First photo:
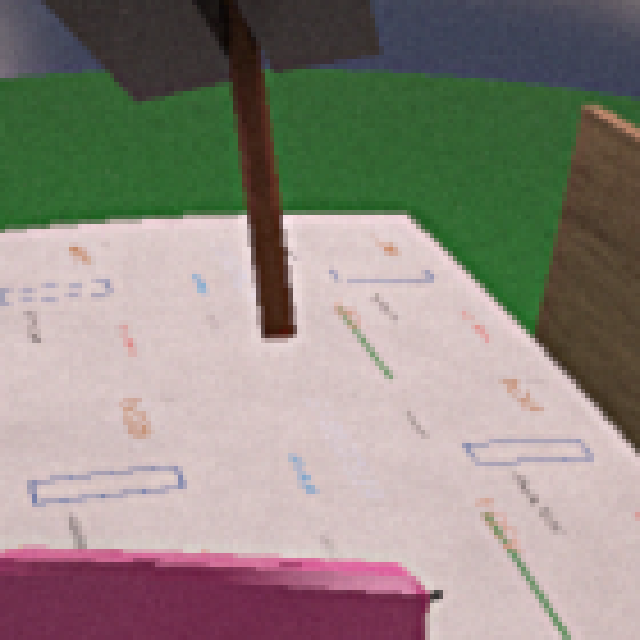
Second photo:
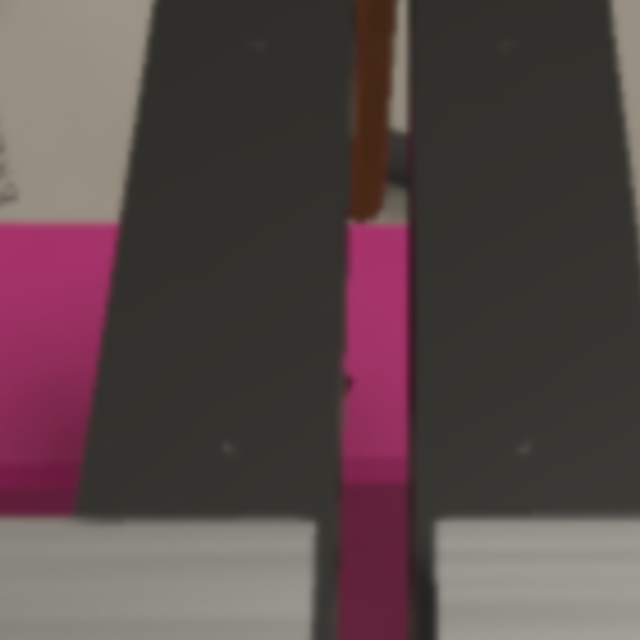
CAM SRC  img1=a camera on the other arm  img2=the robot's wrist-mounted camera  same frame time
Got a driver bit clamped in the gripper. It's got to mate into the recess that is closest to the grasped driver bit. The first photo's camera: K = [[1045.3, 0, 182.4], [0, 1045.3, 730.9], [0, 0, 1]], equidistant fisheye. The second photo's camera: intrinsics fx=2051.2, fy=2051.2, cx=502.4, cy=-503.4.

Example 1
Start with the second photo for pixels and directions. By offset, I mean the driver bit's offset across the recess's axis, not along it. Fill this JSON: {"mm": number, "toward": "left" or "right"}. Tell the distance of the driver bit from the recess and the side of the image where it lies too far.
{"mm": 1.6, "toward": "left"}
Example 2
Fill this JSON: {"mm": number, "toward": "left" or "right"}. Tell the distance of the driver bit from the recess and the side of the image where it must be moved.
{"mm": 1.6, "toward": "right"}
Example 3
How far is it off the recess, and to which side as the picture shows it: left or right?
1.6 mm to the left
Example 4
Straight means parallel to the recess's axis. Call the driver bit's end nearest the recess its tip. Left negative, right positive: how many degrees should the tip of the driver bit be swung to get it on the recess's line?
-8.0°
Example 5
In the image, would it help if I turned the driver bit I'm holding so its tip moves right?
No
